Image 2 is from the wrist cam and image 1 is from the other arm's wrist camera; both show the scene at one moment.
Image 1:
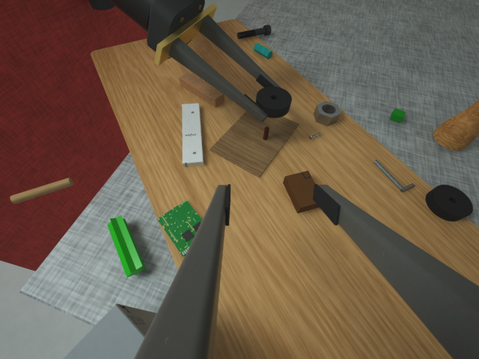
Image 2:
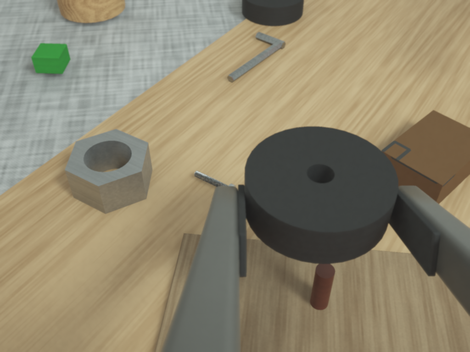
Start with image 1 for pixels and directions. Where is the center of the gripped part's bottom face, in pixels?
(272, 106)

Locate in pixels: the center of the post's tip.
(267, 128)

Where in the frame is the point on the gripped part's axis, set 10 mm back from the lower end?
(273, 99)

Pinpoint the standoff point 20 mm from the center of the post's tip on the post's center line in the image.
(269, 116)

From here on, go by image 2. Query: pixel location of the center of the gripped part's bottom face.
(315, 206)

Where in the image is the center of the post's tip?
(325, 270)

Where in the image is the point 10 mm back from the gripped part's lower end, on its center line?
(319, 181)

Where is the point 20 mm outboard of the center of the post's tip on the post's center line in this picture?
(332, 231)

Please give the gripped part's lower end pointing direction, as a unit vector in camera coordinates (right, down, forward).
[-0.01, 0.72, 0.69]

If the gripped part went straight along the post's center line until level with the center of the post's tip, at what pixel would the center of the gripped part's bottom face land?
(305, 270)

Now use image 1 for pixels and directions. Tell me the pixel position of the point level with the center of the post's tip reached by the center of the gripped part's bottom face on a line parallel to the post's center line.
(268, 125)

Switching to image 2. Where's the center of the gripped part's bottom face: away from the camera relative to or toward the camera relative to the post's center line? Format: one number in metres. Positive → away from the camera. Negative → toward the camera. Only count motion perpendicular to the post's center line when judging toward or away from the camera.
-0.0017

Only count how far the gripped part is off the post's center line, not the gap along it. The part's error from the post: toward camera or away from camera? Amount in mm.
Toward camera, 1.7 mm.

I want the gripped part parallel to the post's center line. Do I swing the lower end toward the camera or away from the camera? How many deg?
0 degrees

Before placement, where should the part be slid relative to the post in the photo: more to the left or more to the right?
It should be slid more to the right.

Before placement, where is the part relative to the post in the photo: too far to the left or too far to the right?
It's too far to the left.

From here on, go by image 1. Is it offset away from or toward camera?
Away

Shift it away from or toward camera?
Toward
